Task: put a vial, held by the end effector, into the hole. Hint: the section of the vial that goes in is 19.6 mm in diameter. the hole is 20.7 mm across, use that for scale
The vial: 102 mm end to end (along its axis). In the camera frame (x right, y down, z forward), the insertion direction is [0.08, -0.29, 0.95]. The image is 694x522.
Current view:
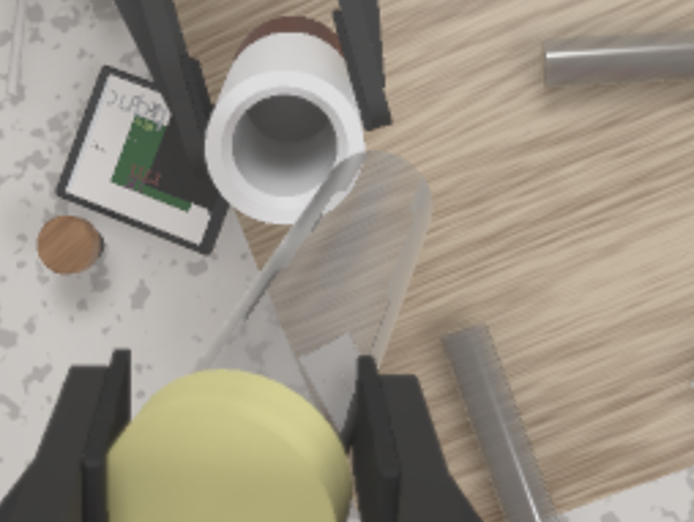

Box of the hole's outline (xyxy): [231, 96, 337, 199]
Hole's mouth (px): [284, 148]
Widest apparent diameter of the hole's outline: 107 px
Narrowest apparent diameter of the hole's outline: 103 px
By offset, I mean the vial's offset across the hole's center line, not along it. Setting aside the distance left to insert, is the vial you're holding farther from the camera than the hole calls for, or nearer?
Farther
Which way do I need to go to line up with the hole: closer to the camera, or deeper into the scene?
Closer to the camera.
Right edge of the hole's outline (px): [337, 147]
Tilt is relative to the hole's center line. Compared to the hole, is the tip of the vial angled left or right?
Right.
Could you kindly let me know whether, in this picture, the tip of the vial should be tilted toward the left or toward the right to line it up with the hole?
The tip should be tilted toward the left.
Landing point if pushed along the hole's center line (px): [371, 168]
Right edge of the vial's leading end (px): [427, 204]
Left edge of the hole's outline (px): [231, 150]
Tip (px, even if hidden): [377, 203]
